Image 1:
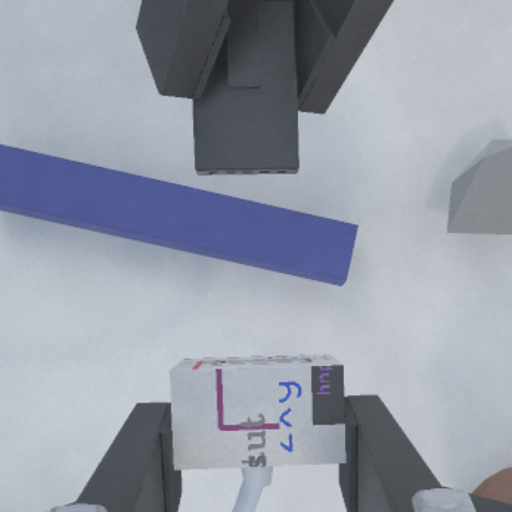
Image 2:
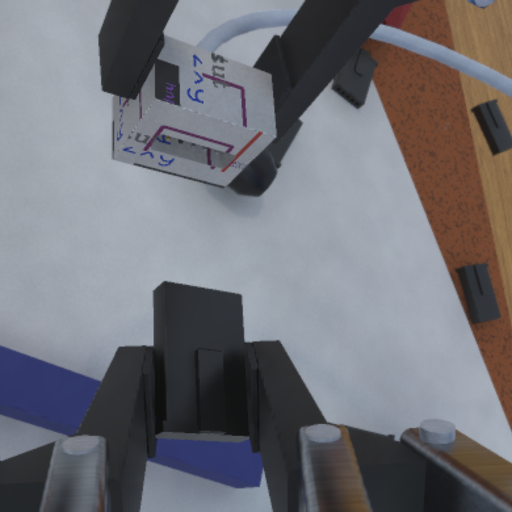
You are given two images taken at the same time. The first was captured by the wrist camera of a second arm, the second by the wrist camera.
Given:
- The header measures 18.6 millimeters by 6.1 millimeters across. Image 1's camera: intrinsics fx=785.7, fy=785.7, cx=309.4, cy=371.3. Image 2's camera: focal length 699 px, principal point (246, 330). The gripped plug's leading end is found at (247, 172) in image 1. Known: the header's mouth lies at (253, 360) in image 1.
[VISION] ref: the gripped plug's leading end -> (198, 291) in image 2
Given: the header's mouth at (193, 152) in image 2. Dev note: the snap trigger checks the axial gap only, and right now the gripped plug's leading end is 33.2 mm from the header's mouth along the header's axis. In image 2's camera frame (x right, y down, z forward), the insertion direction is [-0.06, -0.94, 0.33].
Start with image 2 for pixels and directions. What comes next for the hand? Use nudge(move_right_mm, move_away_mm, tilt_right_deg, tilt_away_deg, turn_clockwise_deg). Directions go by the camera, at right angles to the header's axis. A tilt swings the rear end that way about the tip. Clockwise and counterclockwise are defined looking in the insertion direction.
nudge(0.1, -0.2, 0, 0, 0)
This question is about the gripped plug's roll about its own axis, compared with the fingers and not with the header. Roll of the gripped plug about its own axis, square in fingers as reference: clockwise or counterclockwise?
Clockwise
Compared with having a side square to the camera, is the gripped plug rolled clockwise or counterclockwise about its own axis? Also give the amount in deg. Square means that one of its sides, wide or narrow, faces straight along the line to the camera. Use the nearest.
Clockwise, 28°
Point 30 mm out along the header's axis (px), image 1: (247, 190)
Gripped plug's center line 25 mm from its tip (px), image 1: (242, 24)
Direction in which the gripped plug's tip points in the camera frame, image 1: [0.03, 1.00, 0.09]
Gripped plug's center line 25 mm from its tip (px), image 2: (202, 411)
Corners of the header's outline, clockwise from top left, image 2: (160, 133), (236, 155), (223, 169), (148, 148)
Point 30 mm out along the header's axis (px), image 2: (198, 277)
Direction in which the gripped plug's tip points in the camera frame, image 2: [-0.06, -0.94, 0.33]
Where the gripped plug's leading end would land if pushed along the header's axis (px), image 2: (192, 152)
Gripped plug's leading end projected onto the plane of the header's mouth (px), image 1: (253, 360)
